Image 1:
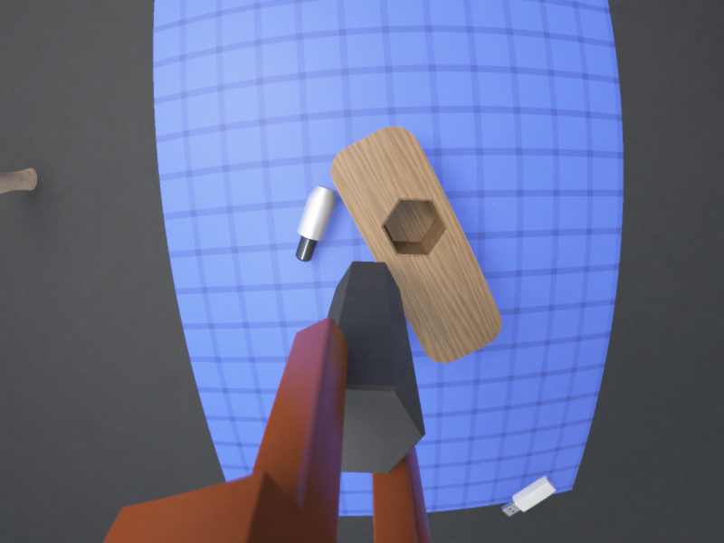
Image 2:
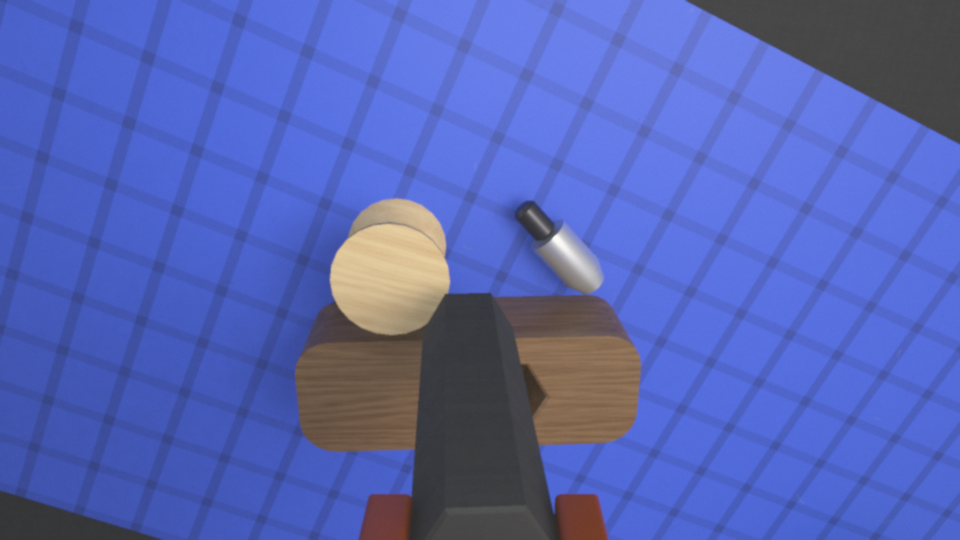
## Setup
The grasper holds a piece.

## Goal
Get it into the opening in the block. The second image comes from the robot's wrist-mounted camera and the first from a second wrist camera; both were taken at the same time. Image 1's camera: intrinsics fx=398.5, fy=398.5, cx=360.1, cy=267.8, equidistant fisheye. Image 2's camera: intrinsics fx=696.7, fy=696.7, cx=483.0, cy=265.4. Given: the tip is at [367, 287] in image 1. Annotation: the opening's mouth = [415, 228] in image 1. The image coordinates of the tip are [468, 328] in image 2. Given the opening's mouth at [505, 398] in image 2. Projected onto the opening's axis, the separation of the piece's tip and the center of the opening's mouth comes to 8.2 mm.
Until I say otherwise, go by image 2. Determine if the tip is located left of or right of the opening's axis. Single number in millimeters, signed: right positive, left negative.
-9.1
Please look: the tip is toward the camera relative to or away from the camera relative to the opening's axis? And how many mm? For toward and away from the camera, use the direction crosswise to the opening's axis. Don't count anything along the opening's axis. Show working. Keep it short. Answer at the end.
Tip at [468, 328], opening at [505, 398]
Gap along the axis ≈ 8.2 mm
Pushed straight in, it lands at [467, 317]
Its miss has a component of 85.3 px toward the camera
Scale that way ≈ 2.65 px/mm
Offset = 85.3 / 2.65 = 32.2 mm
Answer: 32.2 mm toward
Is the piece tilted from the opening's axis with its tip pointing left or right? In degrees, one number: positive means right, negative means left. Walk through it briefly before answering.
Tip at [468, 328]
50 mm back along its center line: [474, 411]
If it were straight, that would be at [475, 413]
The difference has a component of 0.4 px left
At about 4.01 px/mm, that's 0.4 / 4.01 = 0.1 mm
Its tail end leans asin(0.1 / 50) = 0° that way
Answer: 0
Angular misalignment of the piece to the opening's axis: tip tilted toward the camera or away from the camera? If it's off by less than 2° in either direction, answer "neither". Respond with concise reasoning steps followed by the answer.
Tip at [468, 328]
50 mm back along its center line: [474, 411]
If it were straight, that would be at [475, 413]
The difference has a component of 1.8 px toward the camera
At about 3.47 px/mm, that's 1.8 / 3.47 = 0.5 mm
Its tail end leans asin(0.5 / 50) = 1° that way, so its tip points away from the camera
Answer: neither
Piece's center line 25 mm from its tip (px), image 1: [366, 307]
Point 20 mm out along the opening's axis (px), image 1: [420, 235]
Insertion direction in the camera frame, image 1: [0.03, -0.25, 0.97]
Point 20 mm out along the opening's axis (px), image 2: [510, 431]
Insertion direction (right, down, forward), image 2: [-0.05, -0.34, 0.94]
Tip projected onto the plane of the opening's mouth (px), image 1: [368, 282]
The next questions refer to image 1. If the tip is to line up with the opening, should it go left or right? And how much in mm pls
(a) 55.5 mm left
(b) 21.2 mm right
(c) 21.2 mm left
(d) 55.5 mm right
b
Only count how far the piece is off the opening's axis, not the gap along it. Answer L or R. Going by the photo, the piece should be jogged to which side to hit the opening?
R
